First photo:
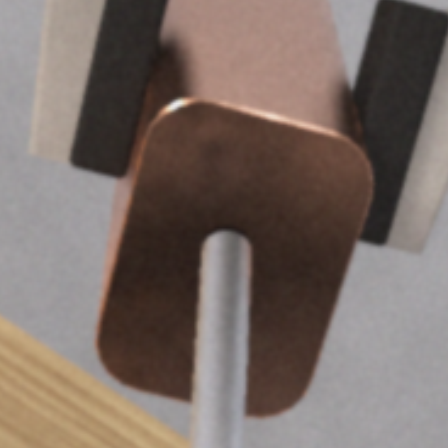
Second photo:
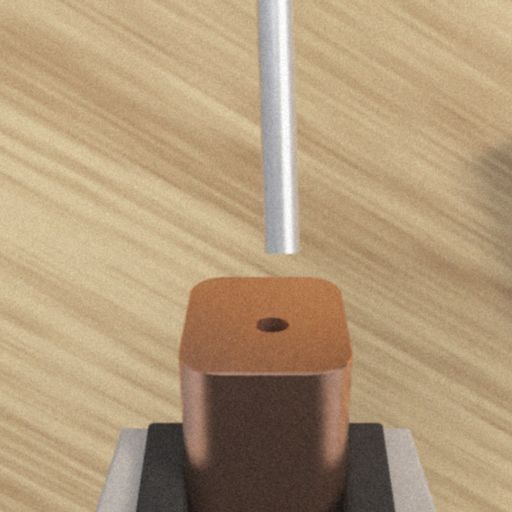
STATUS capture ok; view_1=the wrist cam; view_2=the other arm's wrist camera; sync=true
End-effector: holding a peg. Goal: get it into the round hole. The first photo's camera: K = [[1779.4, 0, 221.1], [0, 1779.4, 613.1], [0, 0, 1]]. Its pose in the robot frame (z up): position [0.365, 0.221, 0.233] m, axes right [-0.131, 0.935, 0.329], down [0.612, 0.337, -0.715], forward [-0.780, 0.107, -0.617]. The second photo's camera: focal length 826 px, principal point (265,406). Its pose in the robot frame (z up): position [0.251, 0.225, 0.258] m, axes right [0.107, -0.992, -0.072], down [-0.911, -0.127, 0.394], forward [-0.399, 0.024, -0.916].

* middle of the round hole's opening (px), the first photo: (227,247)
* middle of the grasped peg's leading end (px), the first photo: (226,251)
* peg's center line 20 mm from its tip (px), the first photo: (217,415)
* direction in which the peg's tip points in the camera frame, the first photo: [0.04, -0.76, 0.65]
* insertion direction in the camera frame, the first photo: [-0.01, -0.53, 0.85]
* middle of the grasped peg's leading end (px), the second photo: (282,252)
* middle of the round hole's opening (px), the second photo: (272,324)
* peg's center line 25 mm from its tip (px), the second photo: (275,19)
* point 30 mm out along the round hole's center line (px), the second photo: (273,74)
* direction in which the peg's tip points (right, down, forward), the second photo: [0.04, 0.97, 0.24]
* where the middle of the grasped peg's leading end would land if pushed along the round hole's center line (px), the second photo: (281,338)
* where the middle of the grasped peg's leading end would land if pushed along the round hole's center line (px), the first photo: (225,206)

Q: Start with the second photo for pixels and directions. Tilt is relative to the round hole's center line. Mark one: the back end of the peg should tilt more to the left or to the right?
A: right

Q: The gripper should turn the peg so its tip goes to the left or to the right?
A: So the tip goes to the left.

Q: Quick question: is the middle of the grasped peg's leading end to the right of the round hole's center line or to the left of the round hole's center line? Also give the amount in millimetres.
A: right, 1.2 mm

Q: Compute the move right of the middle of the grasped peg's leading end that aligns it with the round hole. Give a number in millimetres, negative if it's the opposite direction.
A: -1.2

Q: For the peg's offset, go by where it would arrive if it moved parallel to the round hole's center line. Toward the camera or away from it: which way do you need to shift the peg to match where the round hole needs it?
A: Away

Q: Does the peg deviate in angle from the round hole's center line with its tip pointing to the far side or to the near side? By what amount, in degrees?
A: near side, 18 degrees

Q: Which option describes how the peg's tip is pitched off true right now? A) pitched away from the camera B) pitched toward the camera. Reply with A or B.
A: B

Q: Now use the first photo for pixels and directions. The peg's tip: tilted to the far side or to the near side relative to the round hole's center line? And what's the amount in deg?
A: near side, 18 degrees

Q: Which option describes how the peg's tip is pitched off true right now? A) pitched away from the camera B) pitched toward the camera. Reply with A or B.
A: B
